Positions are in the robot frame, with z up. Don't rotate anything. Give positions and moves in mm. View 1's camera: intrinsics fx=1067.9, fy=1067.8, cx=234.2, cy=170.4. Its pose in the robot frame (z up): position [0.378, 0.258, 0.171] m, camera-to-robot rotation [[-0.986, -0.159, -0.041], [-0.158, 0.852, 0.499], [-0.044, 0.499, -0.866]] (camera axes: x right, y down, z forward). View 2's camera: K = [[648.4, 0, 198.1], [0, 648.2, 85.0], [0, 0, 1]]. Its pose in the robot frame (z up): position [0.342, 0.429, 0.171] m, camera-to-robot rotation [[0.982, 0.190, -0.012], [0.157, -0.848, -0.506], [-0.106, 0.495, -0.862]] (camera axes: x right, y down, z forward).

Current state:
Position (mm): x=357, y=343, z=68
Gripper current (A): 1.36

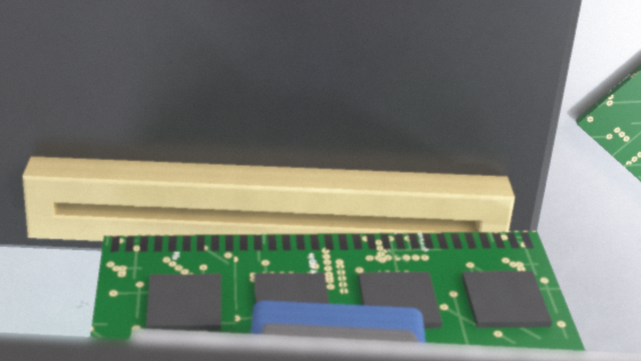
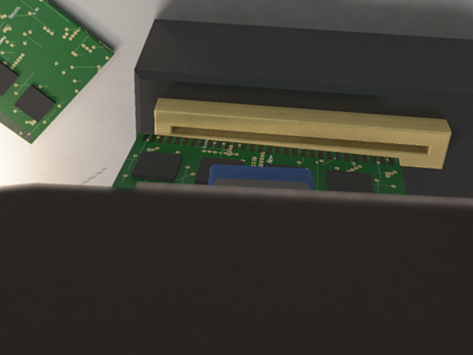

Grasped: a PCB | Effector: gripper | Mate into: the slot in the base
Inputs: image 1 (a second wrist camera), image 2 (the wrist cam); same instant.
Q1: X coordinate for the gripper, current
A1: 357
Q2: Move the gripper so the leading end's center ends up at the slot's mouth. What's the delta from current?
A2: x=8, y=1, z=-4
